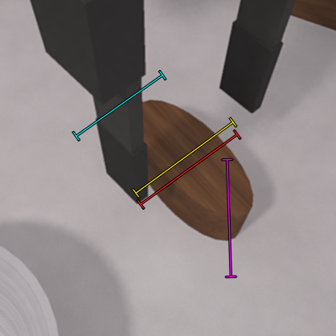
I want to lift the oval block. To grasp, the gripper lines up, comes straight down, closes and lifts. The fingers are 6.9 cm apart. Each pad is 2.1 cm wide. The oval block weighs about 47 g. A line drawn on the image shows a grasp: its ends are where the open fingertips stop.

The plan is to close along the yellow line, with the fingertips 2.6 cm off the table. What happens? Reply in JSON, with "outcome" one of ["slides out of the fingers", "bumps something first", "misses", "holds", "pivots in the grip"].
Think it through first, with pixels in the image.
Open fingertips: (135, 193) and (233, 122)
Way in: clear.
The fingers overlap it by 0.6 cm from their tips.
Width at the pads: 3.6 cm
Once gripped, the pads press on it head-on.
Weight: about 47 g
Center of mass: (188, 170), 0.3 cm horizontally from the middle of where it's gripped
The pads can hold that.
Answer: {"outcome": "holds"}
